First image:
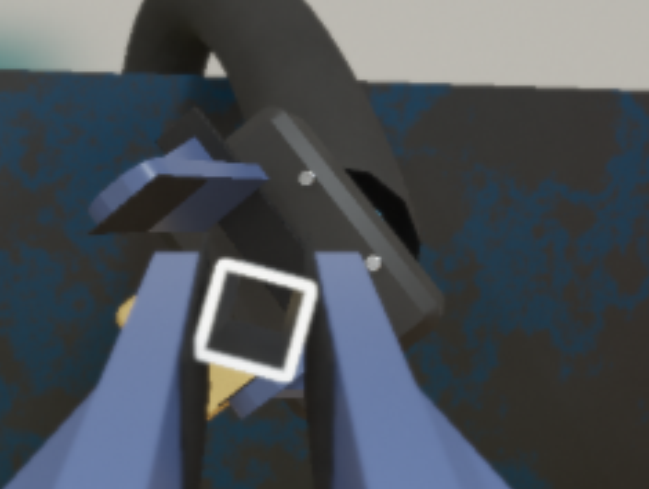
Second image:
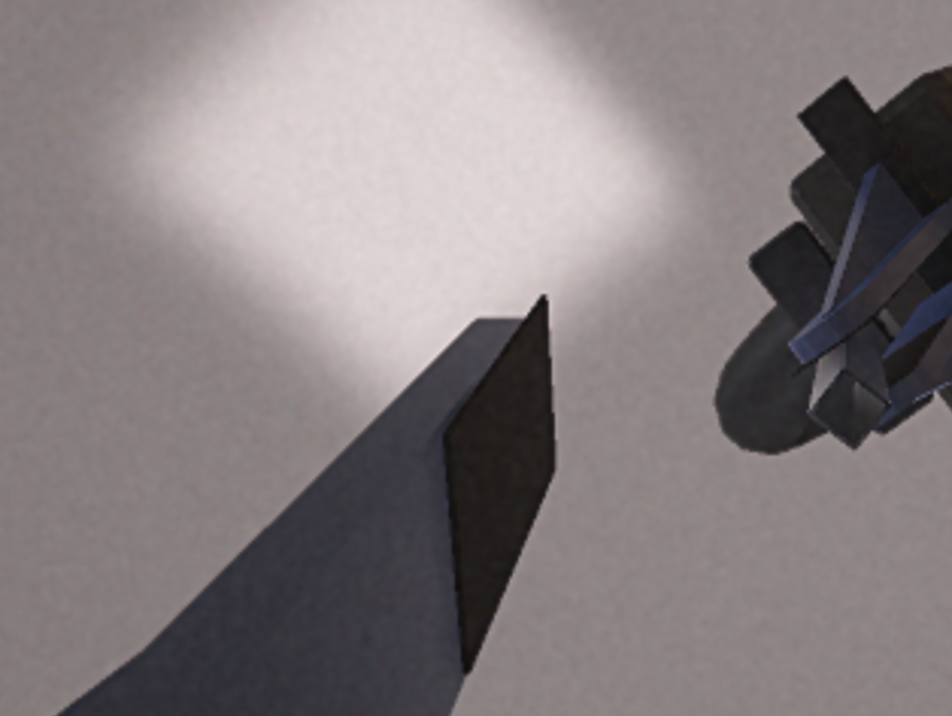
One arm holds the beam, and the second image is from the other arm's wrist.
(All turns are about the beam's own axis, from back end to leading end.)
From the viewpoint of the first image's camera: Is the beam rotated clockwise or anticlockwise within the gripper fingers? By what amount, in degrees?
15 degrees clockwise
